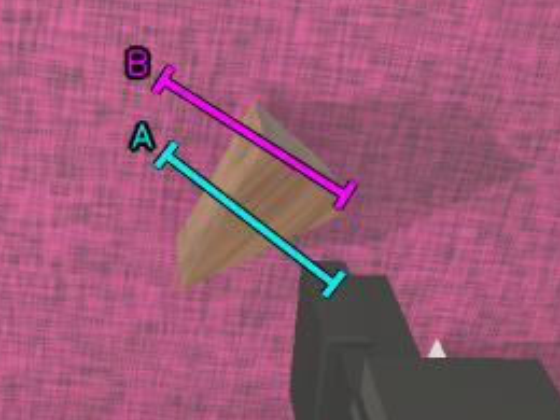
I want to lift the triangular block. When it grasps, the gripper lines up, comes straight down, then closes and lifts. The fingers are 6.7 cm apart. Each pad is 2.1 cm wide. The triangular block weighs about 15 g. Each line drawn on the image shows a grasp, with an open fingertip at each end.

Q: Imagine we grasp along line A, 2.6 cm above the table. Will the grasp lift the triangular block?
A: Yes.
